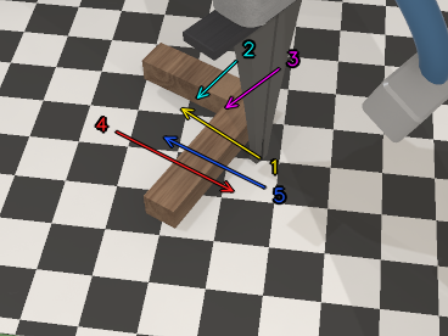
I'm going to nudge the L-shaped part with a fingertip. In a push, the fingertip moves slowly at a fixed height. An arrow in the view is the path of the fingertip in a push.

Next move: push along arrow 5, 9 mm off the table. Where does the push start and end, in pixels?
From [264, 187] to [165, 137]

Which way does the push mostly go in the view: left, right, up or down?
left

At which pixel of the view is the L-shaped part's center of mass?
[204, 122]

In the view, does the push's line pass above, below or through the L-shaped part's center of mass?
Below it

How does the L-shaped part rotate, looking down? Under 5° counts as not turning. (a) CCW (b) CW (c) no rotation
b
